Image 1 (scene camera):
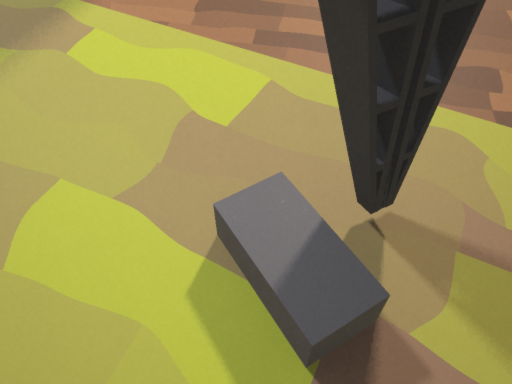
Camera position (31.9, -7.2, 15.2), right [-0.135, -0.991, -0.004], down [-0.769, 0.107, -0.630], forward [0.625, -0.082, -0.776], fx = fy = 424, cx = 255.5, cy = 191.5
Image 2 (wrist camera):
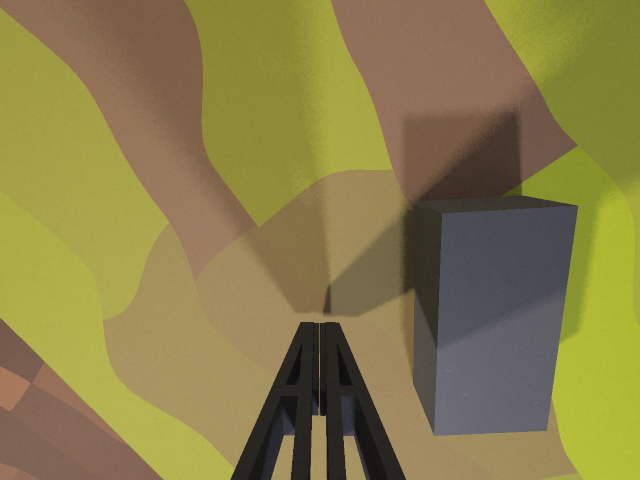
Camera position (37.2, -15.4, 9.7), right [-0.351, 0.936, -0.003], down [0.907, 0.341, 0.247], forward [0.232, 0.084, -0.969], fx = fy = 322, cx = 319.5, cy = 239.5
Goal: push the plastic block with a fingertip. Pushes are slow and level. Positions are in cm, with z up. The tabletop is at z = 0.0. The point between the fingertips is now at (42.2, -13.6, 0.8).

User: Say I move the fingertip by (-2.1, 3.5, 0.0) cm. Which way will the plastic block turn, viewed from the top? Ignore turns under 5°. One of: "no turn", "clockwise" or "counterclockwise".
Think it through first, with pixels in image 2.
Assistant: The push goes from (319, 334) to (451, 312).
In image 2, it goes mostly right.
The center of mass is at (479, 312). Projected to the push's height, it's at (474, 307).
The push's line passes through the center of mass.
Pushing right, through the center of mass, slides it with almost no turn.
Answer: no turn

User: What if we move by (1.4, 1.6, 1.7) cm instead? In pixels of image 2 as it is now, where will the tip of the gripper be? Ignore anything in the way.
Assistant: (356, 428)

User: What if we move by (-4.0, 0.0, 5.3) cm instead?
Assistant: (431, 290)

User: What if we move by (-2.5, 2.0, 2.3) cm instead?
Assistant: (440, 325)
